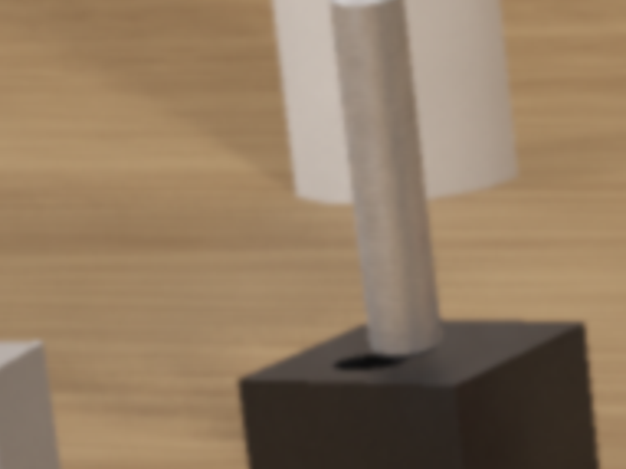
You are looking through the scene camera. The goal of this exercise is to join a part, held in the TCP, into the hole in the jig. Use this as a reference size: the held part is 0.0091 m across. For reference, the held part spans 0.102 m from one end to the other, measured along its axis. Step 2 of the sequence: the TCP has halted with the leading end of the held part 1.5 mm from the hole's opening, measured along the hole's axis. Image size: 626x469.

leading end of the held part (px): (407, 348)
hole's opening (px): (370, 361)
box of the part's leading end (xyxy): [378, 339, 435, 358]
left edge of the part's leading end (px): (378, 351)
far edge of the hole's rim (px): (369, 354)
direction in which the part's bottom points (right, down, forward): [0.06, 0.91, 0.41]
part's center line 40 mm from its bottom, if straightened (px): (371, 29)
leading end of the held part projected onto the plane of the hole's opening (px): (408, 360)
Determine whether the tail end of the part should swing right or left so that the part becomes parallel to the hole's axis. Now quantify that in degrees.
0°
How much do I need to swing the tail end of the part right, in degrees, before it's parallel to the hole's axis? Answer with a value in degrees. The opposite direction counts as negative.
0
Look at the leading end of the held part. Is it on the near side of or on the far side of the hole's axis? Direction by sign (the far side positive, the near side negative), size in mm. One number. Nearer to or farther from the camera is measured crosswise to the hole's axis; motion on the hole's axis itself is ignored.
-1.4
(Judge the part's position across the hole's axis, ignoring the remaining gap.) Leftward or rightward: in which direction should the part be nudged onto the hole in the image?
Leftward
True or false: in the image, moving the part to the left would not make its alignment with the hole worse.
True
